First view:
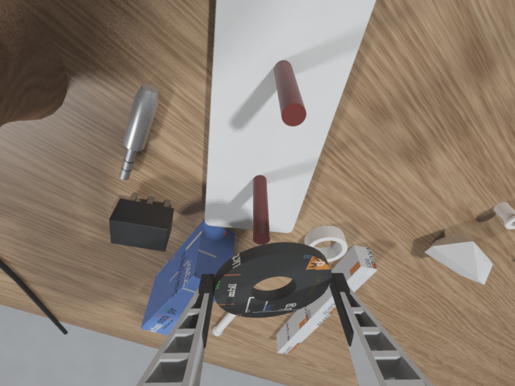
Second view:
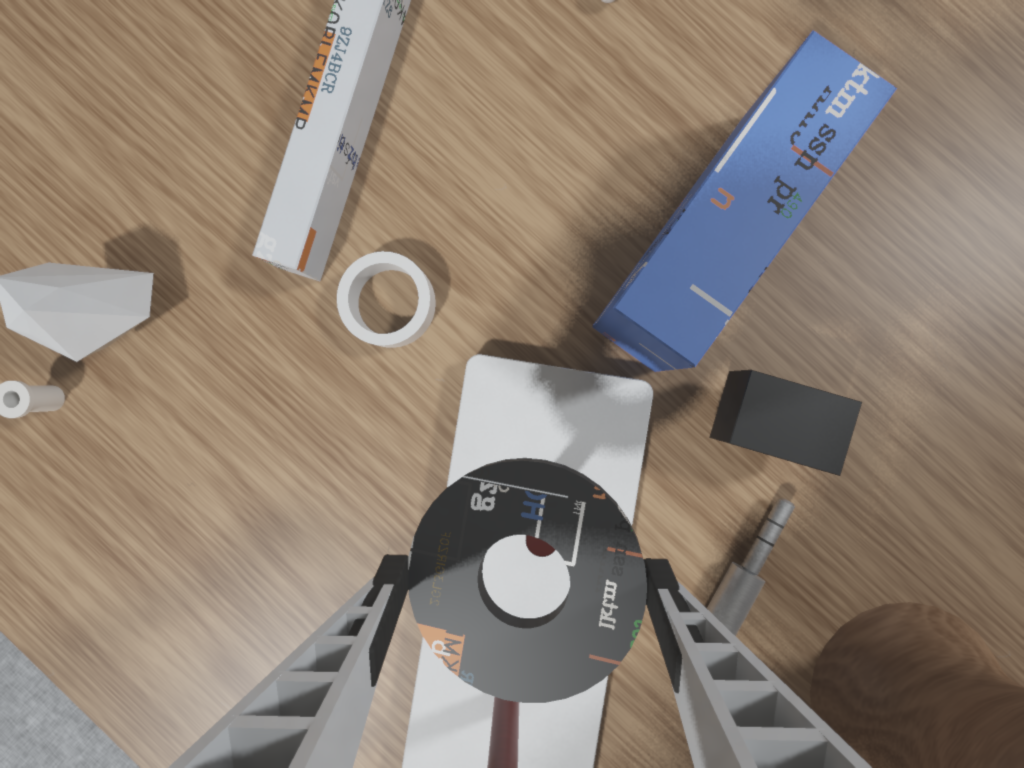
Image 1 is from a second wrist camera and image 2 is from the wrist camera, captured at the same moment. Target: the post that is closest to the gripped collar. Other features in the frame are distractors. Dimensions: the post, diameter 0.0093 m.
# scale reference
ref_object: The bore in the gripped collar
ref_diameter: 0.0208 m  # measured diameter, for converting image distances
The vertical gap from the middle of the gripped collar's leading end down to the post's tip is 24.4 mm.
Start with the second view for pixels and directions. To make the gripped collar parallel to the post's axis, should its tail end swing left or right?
right

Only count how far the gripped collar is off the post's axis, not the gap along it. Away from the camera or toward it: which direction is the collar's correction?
Toward the camera.
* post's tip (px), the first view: (261, 239)
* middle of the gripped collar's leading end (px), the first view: (271, 278)
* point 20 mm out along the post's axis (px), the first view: (262, 271)
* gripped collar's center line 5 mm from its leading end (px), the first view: (273, 288)
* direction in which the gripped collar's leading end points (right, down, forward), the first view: [-0.14, -0.66, 0.74]
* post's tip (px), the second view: (542, 540)
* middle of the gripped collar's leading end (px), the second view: (526, 573)
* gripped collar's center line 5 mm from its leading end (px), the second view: (523, 580)
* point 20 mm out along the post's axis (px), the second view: (544, 563)
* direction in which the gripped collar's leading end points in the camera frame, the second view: [0.16, 0.01, 0.99]
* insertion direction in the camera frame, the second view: [0.03, 0.00, 1.00]
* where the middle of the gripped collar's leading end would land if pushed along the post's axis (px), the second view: (526, 543)
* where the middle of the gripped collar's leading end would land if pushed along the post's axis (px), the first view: (269, 237)
